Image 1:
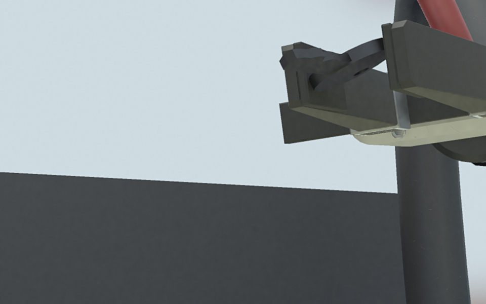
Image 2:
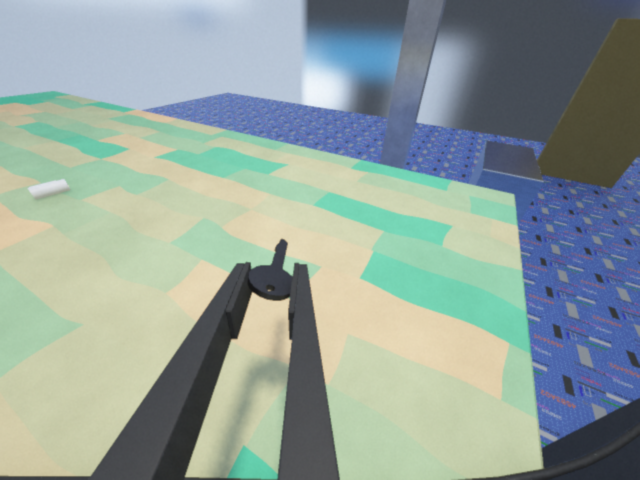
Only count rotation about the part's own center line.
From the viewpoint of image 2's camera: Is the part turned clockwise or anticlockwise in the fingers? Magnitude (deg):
19° clockwise
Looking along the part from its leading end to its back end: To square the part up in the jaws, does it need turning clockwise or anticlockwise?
clockwise
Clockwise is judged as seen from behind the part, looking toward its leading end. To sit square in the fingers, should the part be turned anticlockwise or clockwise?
anticlockwise
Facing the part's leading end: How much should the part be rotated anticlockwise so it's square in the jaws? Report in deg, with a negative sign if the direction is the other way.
-19
